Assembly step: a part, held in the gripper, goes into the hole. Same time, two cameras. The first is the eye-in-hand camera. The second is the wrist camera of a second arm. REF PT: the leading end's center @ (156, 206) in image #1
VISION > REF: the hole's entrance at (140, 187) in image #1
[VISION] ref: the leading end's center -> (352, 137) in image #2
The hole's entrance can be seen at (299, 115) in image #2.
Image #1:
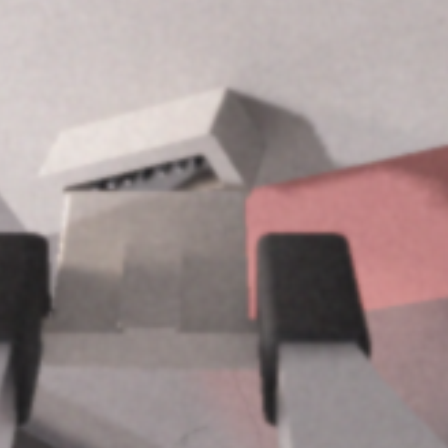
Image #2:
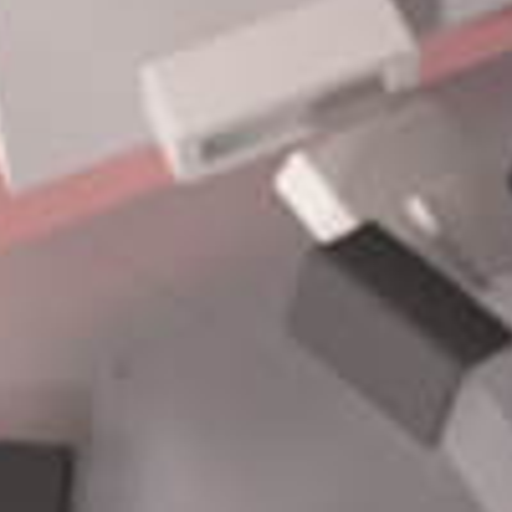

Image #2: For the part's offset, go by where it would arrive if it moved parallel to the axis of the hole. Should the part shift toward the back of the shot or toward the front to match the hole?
Toward the front
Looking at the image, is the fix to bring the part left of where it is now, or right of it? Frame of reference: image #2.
The fix is to bring it left.
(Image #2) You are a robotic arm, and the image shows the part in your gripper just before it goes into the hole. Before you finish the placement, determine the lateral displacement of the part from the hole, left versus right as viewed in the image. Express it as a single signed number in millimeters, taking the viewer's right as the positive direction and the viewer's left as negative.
+3.8 mm
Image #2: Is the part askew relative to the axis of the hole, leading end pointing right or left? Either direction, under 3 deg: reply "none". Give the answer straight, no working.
Left
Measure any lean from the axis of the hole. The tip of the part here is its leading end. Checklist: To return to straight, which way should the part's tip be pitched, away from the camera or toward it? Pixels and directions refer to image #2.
The tip should be pitched 9° away from the camera.
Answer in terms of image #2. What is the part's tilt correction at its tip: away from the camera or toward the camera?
The tip needs 9° away from the camera.
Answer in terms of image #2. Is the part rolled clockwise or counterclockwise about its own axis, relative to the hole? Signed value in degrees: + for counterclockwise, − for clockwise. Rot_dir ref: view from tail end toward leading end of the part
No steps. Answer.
-29
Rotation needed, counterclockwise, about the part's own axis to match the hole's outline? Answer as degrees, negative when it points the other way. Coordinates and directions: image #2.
29
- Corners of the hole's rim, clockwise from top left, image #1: (61, 187), (203, 152), (225, 186), (83, 218)
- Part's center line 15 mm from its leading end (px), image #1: (152, 305)
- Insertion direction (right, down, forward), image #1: [0.26, -0.56, 0.79]
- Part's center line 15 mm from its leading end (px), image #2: (448, 251)
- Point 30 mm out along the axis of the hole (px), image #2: (428, 372)
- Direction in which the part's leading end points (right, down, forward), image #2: [-0.63, -0.74, 0.26]
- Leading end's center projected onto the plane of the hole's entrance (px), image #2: (334, 101)
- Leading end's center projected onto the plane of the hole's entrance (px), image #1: (167, 180)
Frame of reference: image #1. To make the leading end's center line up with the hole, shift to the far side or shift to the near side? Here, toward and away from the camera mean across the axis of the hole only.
Far side
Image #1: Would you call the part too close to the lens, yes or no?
Yes
